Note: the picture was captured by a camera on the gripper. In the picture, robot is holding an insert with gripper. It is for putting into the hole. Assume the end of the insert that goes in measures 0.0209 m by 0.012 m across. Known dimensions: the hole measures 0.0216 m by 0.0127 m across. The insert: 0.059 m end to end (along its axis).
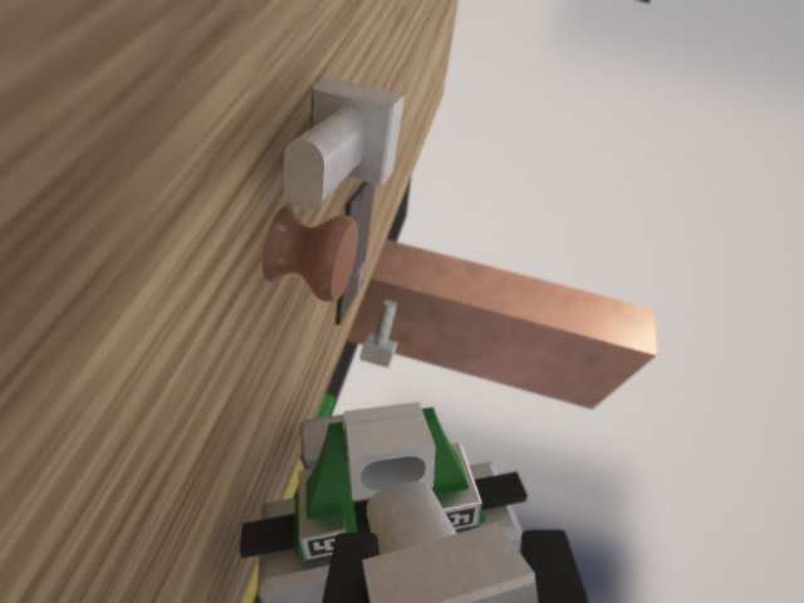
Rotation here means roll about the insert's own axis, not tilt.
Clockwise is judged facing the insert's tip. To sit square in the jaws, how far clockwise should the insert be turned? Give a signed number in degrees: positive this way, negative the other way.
-5
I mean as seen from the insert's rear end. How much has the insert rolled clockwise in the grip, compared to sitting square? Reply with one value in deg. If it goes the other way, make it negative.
-5
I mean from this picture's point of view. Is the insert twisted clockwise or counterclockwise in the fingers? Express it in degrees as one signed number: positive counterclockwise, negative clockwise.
5
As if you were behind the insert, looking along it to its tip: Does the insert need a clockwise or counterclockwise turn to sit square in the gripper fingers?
clockwise
